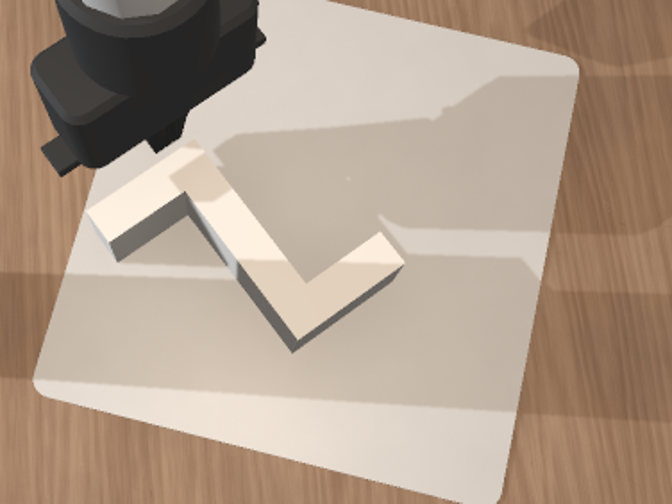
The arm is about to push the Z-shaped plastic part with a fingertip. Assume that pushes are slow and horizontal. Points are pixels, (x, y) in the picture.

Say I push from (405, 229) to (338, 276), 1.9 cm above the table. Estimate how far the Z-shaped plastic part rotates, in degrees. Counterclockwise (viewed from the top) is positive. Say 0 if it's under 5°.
-16
